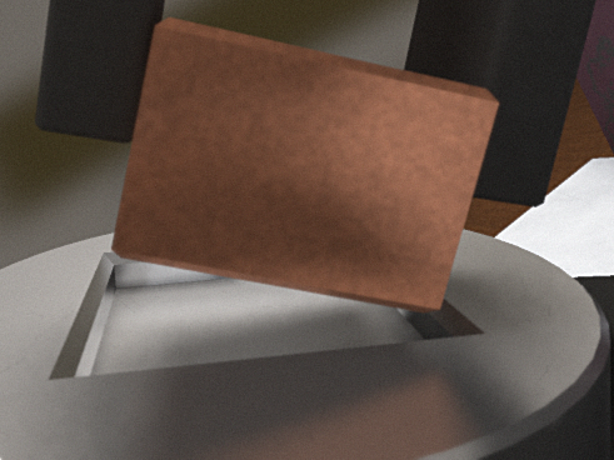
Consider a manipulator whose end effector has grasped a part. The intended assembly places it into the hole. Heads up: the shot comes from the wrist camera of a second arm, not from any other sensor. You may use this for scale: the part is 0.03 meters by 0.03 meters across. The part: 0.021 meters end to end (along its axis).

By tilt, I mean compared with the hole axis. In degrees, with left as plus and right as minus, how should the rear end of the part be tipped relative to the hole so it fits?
+17°

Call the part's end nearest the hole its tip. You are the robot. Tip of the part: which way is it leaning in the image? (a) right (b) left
b

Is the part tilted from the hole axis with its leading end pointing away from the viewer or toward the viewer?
away

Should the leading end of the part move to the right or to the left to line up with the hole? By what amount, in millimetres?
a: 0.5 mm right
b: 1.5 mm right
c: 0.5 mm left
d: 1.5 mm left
d

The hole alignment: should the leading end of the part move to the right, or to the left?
left

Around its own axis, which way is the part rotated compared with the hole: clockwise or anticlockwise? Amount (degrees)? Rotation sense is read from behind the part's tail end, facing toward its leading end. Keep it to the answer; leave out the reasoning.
0°

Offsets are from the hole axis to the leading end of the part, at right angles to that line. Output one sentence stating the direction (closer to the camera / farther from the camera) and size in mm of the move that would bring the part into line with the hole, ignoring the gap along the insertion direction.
Move it 5.7 mm farther from the camera.

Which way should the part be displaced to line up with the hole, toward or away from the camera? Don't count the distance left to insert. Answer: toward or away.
away

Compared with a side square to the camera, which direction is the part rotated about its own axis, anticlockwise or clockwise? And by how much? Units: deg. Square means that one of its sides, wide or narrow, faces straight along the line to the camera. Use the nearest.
10° anticlockwise
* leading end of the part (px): (258, 237)
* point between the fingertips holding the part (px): (281, 149)
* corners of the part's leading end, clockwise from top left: (142, 184), (346, 224), (423, 312), (120, 257)
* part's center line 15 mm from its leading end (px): (289, 106)
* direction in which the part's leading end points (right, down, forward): [-0.21, 0.96, 0.15]
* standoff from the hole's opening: 7.2 mm
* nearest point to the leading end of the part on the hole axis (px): (244, 226)
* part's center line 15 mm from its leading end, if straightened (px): (249, 103)
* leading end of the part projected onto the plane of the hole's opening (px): (262, 299)
